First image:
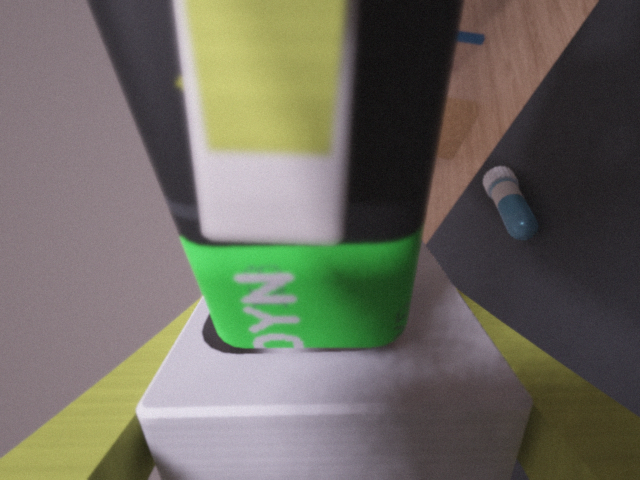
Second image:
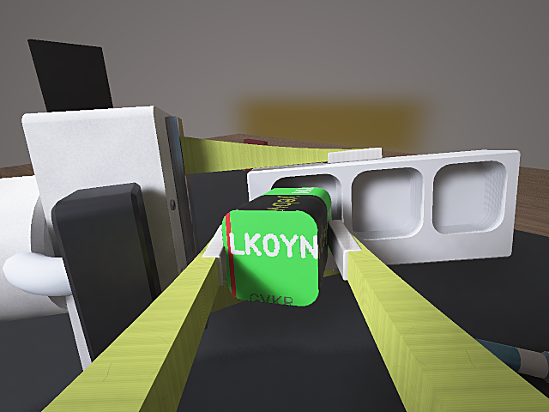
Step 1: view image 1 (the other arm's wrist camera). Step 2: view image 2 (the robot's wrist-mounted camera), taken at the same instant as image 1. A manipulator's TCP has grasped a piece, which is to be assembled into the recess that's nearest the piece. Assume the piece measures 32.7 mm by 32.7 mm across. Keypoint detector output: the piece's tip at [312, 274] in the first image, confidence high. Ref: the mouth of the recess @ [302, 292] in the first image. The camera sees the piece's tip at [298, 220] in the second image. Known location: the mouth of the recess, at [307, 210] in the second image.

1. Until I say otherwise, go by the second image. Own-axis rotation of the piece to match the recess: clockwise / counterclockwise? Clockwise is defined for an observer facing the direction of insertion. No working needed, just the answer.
Counterclockwise
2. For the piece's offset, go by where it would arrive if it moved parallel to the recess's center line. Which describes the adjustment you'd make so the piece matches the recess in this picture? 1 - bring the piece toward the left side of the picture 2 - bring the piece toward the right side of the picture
2
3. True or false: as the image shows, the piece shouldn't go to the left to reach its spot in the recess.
True
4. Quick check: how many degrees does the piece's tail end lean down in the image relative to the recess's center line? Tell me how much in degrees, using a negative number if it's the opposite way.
1
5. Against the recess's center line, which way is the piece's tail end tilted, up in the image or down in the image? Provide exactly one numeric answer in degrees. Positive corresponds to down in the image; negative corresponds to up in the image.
1
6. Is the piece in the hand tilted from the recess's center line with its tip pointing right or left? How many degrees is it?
Right, 15°
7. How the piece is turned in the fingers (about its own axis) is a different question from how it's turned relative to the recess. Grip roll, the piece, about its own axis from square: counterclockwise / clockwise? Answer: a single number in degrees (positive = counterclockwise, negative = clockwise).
0
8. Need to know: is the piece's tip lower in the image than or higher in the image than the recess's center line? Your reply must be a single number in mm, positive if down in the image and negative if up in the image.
3.1
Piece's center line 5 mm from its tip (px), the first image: [311, 255]
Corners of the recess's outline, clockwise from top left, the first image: [238, 257], [375, 253], [408, 350], [187, 355]
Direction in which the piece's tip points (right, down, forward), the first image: [0.05, 0.78, 0.62]
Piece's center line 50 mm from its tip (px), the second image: [269, 257]
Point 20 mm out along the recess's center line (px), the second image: [311, 220]
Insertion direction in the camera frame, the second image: [0.01, -0.20, 0.98]
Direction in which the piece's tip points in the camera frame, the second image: [0.27, -0.20, 0.94]
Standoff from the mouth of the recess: 7.4 mm
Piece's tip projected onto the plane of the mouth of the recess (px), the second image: [297, 216]
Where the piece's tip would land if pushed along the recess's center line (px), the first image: [314, 306]
